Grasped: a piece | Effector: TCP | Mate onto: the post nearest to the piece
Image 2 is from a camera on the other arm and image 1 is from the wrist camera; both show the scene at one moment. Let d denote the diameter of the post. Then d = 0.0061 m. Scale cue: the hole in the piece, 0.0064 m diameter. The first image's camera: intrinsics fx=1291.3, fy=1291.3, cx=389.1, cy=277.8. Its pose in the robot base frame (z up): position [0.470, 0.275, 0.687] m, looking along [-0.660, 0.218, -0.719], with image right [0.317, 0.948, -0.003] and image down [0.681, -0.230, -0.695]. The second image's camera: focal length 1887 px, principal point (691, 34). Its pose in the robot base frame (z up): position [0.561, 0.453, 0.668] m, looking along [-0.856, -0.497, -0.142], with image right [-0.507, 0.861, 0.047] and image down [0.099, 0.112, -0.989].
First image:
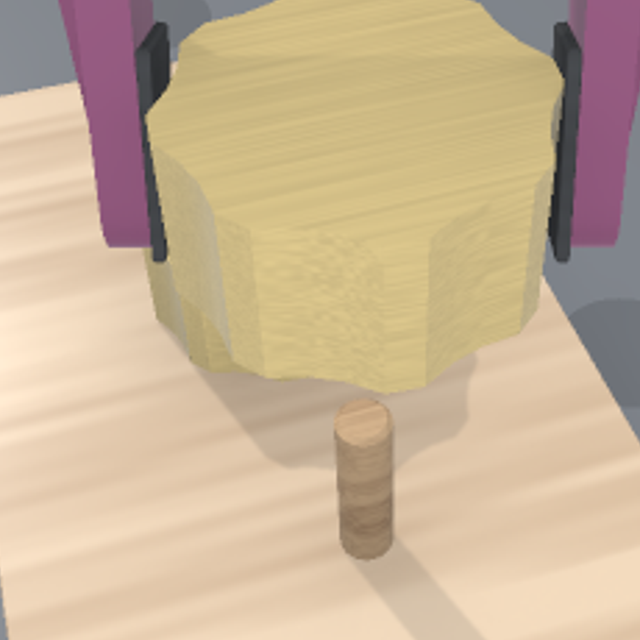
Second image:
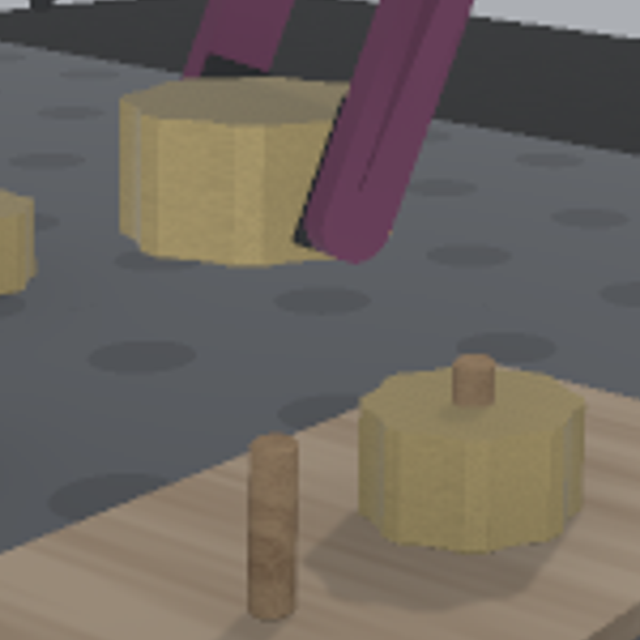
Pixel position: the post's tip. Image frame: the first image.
(363, 418)
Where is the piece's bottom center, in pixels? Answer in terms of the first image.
(361, 249)
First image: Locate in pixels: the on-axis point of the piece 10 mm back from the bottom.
(359, 160)
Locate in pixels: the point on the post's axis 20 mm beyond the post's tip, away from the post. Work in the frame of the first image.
(359, 282)
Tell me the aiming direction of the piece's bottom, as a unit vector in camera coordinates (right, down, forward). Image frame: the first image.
[0.00, 0.70, 0.72]
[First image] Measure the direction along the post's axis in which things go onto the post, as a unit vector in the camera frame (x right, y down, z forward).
[0.00, 0.69, 0.72]
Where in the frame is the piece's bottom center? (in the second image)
(257, 231)
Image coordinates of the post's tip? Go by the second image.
(274, 440)
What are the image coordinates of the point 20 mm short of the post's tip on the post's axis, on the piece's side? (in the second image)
(276, 283)
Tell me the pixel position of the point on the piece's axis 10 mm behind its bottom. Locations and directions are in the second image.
(258, 150)
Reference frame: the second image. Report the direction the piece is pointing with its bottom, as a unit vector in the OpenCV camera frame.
[-0.05, 0.99, 0.14]
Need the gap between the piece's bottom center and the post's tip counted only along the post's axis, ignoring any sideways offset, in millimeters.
27
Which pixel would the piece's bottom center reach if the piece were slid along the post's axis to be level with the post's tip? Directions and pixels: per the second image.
(254, 446)
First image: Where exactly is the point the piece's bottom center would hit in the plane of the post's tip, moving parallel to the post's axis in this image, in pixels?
(366, 441)
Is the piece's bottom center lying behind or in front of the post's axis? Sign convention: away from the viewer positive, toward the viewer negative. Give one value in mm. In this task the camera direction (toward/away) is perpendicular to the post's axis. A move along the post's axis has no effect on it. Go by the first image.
-3
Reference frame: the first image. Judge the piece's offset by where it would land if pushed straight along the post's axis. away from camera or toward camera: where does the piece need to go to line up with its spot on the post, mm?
away from camera, 3 mm
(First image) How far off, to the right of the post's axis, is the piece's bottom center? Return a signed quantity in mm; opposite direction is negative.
0
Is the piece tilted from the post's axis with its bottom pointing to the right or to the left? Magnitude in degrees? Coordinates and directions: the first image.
0 degrees
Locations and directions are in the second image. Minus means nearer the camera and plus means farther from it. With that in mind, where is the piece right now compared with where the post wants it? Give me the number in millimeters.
-2 mm
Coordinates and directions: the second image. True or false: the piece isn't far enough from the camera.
True
